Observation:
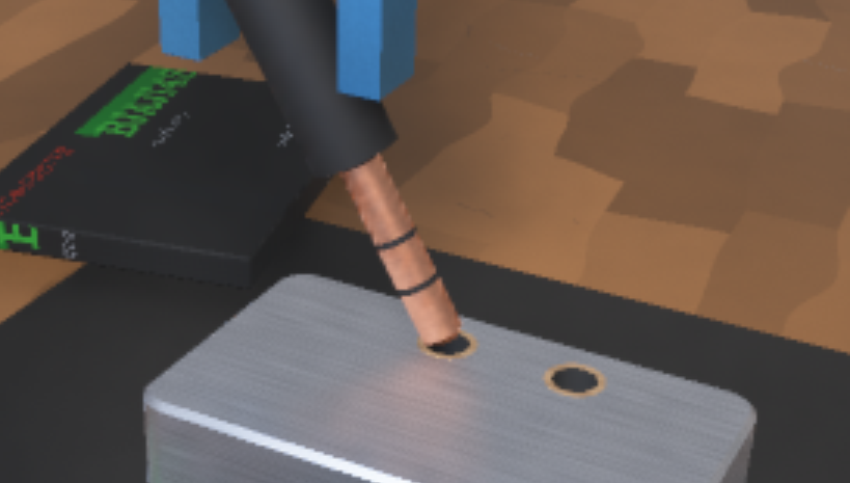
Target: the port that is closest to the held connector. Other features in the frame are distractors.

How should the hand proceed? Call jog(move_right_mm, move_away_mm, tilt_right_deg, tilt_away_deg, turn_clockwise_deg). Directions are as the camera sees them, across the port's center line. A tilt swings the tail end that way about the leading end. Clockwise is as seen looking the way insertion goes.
jog(0.4, 0.7, 28, -11, 0)
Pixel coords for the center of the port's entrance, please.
(447,343)
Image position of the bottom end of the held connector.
(445,338)
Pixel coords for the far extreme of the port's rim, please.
(447,331)
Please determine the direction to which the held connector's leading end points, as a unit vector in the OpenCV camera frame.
[0.41, 0.85, 0.32]
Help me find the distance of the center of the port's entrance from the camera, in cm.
23.4 cm
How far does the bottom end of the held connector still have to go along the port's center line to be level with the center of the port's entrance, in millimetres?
1 mm
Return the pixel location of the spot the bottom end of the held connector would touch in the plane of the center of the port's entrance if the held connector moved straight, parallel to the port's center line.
(444,345)
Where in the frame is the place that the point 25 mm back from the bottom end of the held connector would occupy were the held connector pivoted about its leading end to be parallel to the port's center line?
(453,183)
